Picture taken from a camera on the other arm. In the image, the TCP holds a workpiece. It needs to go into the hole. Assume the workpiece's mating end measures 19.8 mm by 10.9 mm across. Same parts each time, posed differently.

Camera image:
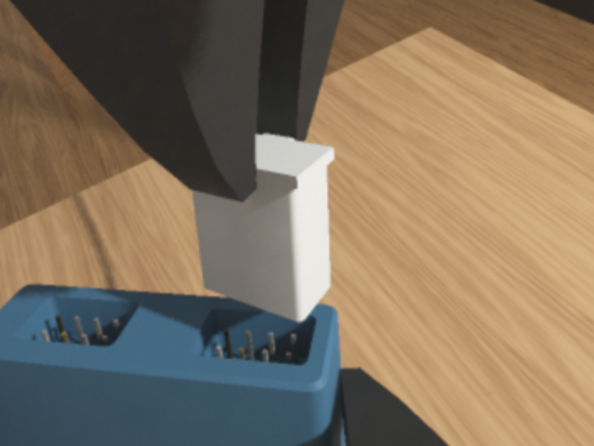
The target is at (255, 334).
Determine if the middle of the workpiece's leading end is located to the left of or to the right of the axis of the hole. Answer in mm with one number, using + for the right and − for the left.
+2.9
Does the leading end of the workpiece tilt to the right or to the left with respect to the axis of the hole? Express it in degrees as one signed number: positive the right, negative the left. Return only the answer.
-2
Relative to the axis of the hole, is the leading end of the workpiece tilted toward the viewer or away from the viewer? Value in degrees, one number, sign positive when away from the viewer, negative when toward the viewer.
-1
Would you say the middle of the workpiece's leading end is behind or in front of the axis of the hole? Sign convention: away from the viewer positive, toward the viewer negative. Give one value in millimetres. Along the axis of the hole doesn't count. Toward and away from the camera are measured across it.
+0.5
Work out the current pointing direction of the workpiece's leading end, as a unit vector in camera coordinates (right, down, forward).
[0.05, 0.94, 0.32]

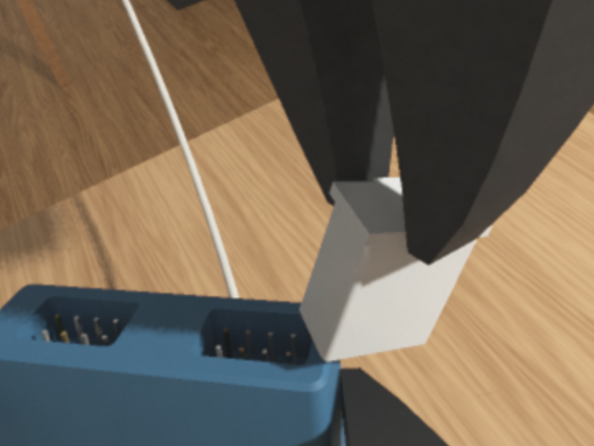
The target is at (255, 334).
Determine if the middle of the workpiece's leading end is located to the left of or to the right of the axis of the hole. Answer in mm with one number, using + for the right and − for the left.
+18.4
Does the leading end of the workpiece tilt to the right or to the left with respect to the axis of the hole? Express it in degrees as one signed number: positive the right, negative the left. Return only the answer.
-18
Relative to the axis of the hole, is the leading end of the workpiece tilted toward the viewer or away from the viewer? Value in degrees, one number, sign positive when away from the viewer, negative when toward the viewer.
+7
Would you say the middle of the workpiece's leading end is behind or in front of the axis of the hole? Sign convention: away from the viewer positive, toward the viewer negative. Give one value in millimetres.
-4.1
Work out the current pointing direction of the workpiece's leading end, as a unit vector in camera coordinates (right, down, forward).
[-0.24, 0.87, 0.43]

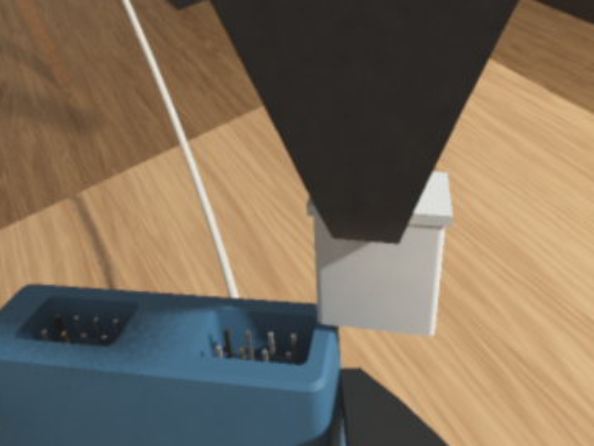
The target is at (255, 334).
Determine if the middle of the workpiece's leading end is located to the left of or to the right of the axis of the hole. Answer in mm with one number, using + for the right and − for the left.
+21.7
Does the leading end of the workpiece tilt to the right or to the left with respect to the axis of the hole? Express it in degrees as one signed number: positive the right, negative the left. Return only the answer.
-1
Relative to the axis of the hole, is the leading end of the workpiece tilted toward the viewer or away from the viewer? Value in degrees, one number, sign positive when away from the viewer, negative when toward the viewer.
+7
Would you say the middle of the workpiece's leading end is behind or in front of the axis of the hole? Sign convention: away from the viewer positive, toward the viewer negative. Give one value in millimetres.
+2.3
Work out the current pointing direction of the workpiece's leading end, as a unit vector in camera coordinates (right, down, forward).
[0.05, 0.89, 0.45]
